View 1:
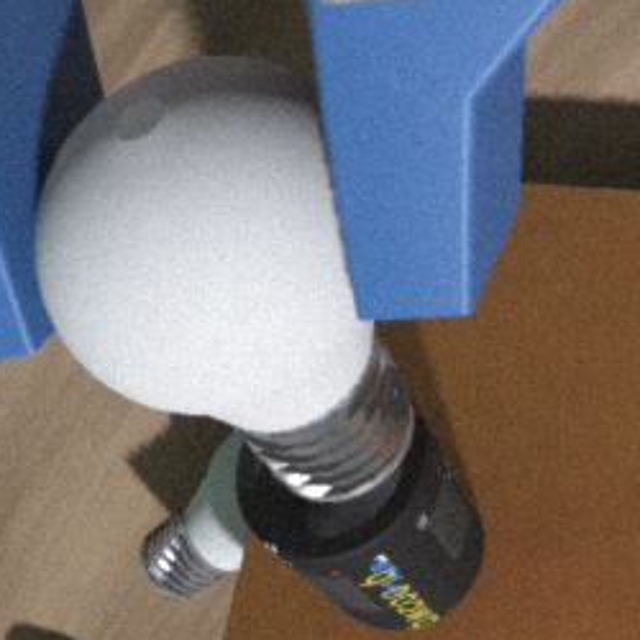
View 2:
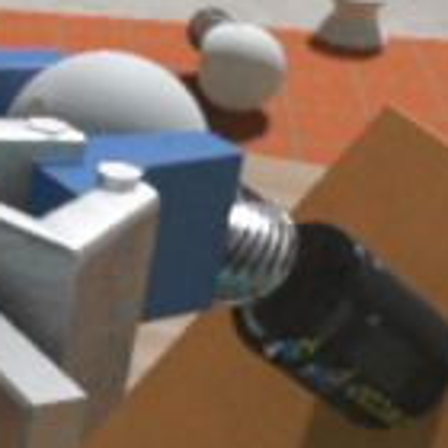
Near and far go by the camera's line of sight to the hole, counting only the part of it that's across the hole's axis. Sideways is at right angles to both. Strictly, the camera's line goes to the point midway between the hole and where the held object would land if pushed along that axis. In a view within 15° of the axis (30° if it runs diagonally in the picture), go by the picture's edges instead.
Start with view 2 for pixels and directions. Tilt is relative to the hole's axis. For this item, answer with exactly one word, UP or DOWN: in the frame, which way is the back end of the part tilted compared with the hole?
DOWN

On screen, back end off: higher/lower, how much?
Lower, 3°

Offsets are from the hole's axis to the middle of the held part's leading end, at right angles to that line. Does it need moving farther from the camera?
No.
